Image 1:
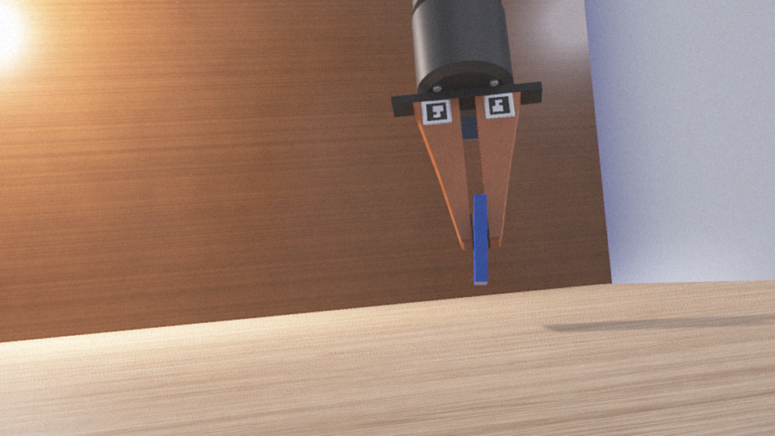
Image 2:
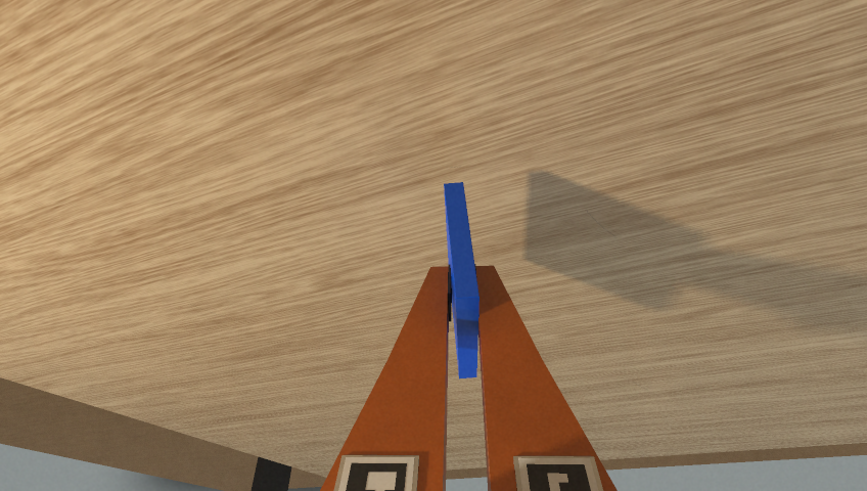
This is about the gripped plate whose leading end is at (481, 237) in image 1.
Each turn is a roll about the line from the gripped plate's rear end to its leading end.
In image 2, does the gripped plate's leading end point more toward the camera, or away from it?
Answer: Away
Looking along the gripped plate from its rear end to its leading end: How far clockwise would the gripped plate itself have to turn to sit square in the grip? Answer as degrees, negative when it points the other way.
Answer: 5
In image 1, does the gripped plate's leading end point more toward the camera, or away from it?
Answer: Toward
